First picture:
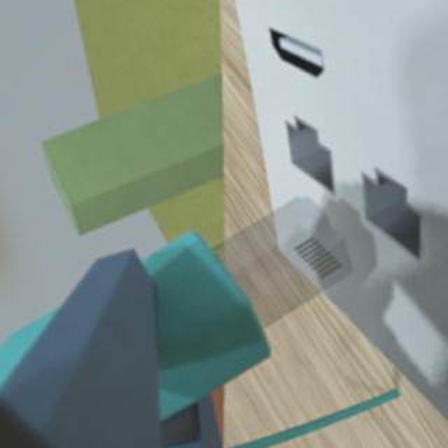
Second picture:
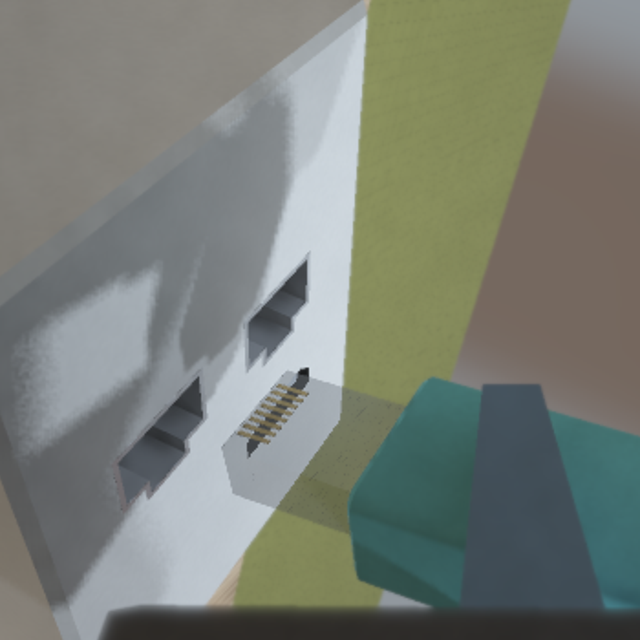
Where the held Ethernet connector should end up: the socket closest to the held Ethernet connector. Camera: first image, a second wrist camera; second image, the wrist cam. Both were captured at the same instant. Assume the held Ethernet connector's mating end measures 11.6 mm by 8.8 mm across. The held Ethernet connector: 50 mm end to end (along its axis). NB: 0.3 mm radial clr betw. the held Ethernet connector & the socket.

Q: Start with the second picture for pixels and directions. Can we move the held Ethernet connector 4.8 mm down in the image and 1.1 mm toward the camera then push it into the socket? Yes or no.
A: No. Tilt the held Ethernet connector's back end 6 degrees down in the image and 8 degrees away from the camera, pivoting on its tip. Roll it 3 degrees counterclockwise, as seen from its back end. Then make that move, and slide it straight in.
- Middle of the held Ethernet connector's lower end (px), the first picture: (326, 232)
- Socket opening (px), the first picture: (392, 217)
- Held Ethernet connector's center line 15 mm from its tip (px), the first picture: (233, 290)
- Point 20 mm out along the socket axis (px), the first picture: (266, 279)
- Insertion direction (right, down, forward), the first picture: [0.91, -0.37, 0.19]
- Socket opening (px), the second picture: (163, 439)
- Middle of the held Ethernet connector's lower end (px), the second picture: (258, 430)
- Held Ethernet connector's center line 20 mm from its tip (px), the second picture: (440, 488)
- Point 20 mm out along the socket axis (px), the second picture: (339, 523)
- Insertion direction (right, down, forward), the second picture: [-0.91, -0.38, 0.17]
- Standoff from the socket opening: 8.0 mm
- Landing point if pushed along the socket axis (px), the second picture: (191, 398)
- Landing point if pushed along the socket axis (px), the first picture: (372, 210)
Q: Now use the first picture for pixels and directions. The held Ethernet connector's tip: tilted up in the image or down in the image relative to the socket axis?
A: Up
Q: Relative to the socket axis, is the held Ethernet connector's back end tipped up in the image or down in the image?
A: Down
